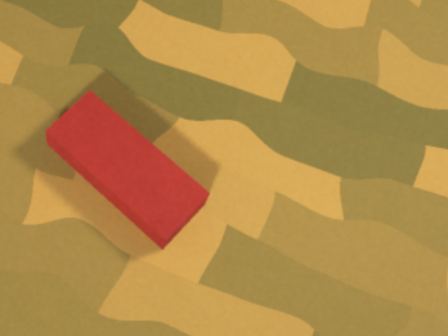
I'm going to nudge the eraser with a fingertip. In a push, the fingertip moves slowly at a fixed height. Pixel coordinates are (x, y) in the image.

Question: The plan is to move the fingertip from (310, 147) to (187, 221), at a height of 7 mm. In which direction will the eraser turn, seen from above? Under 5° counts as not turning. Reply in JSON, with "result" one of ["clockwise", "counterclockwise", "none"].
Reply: {"result": "clockwise"}
